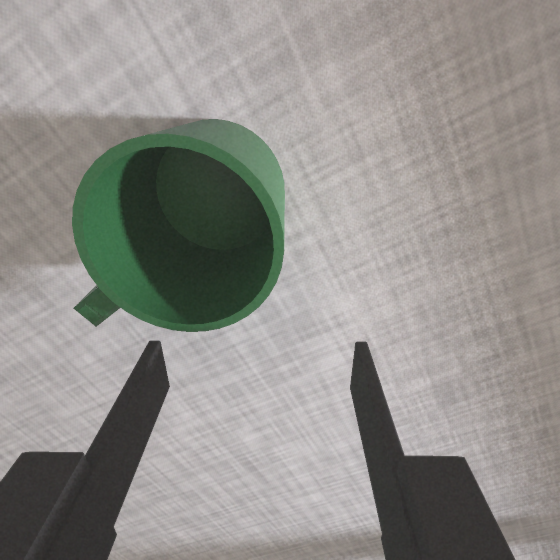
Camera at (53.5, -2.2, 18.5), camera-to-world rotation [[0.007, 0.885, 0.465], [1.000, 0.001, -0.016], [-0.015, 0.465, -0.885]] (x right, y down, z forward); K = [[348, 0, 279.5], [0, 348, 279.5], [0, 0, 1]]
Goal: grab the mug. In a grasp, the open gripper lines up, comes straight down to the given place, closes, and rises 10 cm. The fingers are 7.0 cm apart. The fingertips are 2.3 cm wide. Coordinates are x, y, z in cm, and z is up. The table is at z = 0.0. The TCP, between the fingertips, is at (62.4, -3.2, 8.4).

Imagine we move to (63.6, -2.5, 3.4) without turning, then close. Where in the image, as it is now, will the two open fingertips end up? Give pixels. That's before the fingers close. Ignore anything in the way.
(211, 316) and (346, 317)

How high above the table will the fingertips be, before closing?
3.4 cm

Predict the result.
The fingers miss it, and close on air.

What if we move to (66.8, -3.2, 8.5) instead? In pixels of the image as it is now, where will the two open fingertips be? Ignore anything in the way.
(181, 444) and (343, 445)

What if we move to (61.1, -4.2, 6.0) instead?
(154, 300) and (321, 300)

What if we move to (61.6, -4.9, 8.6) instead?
(111, 351) and (306, 352)

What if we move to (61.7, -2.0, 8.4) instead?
(195, 348) and (387, 349)
